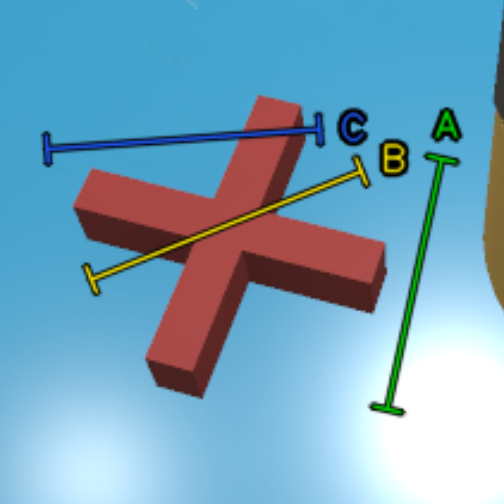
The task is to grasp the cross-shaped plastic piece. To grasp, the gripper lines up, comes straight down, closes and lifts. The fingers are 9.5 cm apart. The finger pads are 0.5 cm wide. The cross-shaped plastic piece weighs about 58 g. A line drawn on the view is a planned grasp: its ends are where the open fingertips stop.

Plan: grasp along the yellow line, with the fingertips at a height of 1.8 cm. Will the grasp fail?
No
